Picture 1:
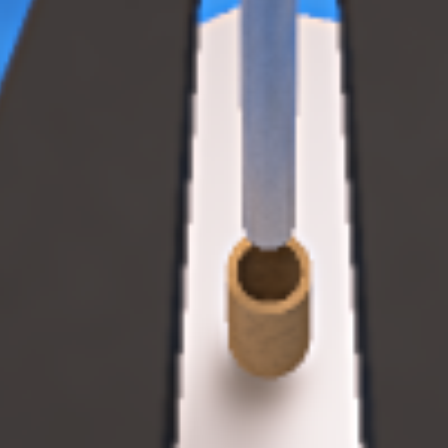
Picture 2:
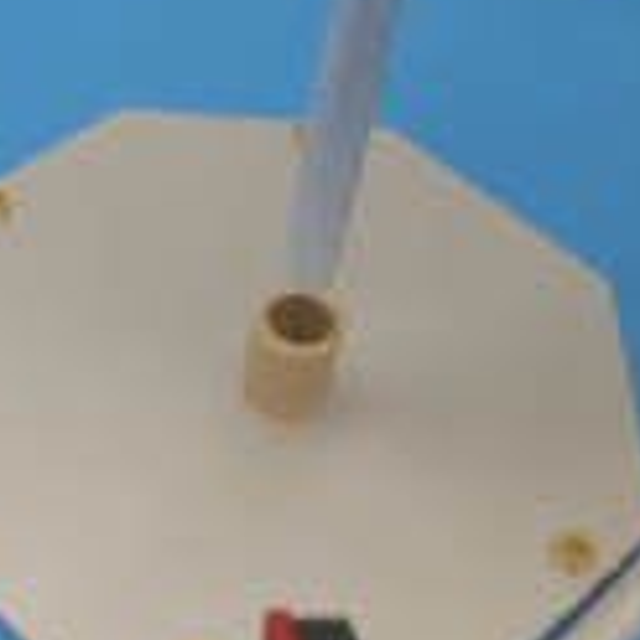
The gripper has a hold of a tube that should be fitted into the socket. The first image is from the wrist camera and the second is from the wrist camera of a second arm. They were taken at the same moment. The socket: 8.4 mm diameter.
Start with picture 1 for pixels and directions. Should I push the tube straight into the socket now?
Yes. It's lined up and straight, so guide it straight in.

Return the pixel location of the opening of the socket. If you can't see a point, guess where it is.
[269, 270]

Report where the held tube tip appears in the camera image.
[268, 223]

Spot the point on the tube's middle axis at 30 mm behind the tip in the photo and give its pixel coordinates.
[268, 61]

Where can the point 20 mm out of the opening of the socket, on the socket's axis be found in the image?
[268, 171]

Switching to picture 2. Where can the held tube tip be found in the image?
[306, 270]

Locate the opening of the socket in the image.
[299, 319]

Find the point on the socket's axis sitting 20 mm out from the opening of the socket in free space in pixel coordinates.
[326, 202]

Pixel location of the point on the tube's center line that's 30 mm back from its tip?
[351, 70]

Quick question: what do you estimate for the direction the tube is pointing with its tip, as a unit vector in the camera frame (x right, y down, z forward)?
[-0.05, 0.61, 0.79]

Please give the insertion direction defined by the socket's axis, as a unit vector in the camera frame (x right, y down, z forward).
[-0.05, 0.61, 0.79]

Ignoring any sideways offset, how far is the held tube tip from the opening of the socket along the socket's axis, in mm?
9.0 mm

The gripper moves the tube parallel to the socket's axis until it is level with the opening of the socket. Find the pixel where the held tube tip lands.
[295, 320]

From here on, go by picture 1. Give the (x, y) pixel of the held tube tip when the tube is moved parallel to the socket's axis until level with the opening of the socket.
[268, 266]
